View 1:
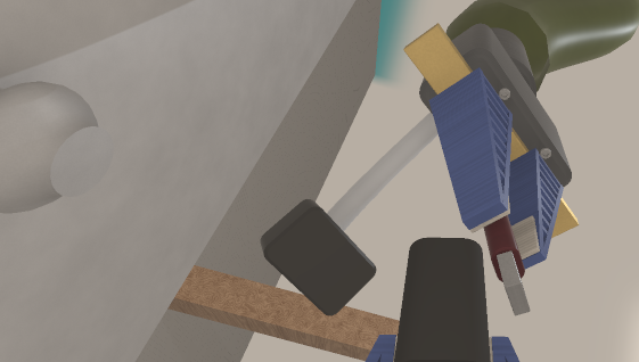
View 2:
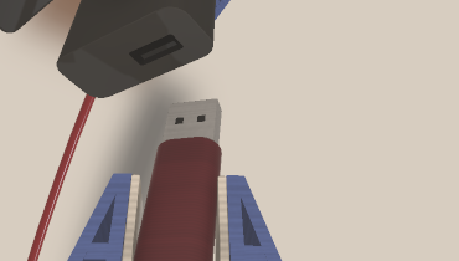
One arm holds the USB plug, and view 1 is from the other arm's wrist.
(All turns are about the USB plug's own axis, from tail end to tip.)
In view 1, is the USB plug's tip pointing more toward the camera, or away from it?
Toward
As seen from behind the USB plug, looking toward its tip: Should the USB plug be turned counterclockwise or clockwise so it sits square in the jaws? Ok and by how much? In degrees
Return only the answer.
18 degrees clockwise
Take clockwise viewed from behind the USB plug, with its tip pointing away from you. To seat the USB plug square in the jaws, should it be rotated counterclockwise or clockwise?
Clockwise
